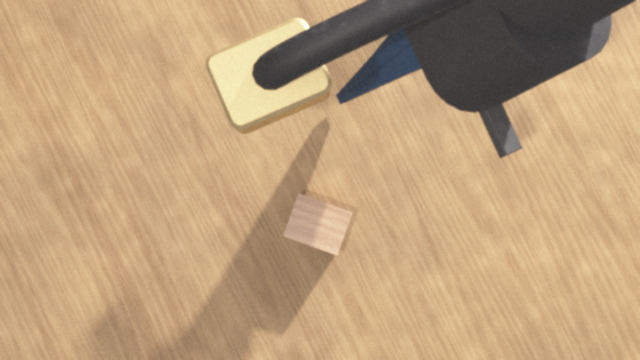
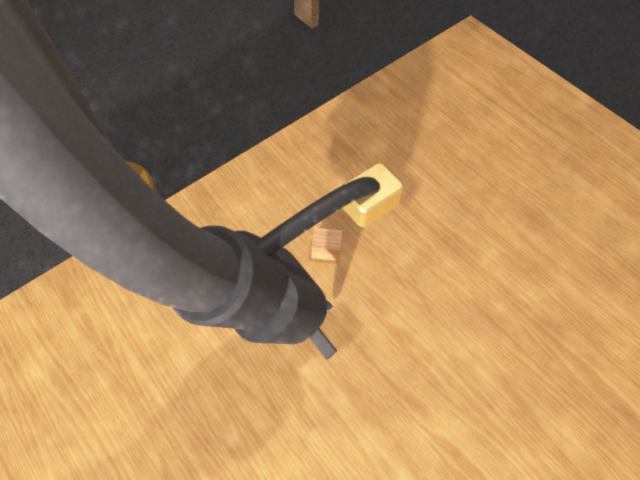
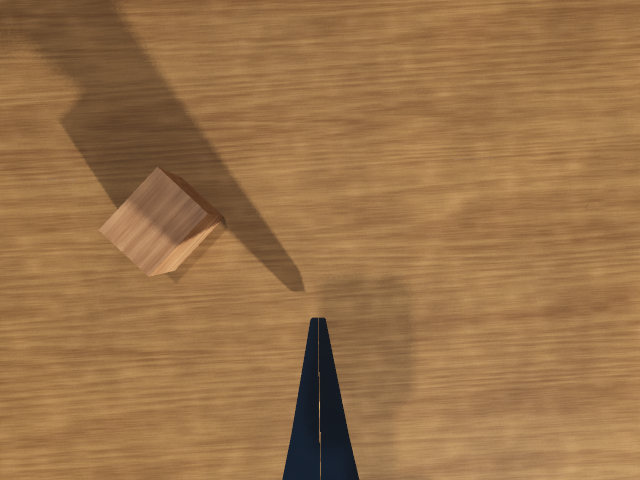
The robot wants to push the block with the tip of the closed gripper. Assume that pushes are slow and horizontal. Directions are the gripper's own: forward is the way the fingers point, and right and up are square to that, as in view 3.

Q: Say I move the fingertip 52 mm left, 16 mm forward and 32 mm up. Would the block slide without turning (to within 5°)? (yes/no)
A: yes

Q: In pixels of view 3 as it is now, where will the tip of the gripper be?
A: [183, 232]

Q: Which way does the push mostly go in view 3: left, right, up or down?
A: left

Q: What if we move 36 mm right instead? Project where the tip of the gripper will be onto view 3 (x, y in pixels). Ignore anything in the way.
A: [408, 320]

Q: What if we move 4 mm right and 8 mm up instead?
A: [327, 305]

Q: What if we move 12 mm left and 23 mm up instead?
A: [285, 273]

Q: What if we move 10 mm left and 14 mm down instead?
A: [294, 349]
